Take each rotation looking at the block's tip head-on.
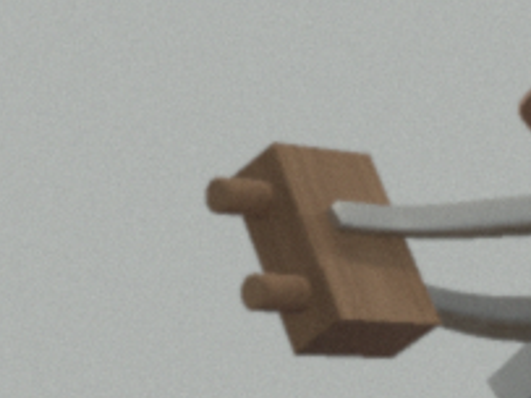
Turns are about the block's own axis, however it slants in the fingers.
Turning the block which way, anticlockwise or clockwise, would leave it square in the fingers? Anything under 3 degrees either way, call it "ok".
anticlockwise
